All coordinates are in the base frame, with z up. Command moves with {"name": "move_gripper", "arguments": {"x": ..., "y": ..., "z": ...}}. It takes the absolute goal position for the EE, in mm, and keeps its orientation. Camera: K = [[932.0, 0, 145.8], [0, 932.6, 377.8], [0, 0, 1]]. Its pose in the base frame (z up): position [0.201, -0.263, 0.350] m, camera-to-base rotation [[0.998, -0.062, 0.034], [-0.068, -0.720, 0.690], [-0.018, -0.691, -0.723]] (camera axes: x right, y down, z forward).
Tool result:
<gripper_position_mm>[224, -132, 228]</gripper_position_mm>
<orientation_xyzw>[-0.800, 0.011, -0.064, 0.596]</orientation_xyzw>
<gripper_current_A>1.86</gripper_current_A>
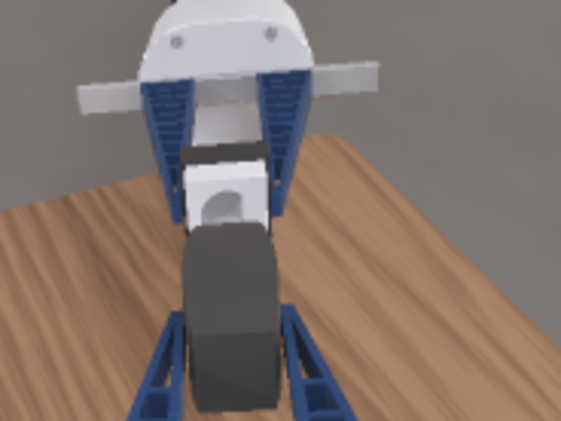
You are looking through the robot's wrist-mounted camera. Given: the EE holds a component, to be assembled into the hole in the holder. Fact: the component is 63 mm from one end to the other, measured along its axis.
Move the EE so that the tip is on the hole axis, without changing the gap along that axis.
{"name": "move_gripper", "arguments": {"x": 224, "y": -132, "z": 228}}
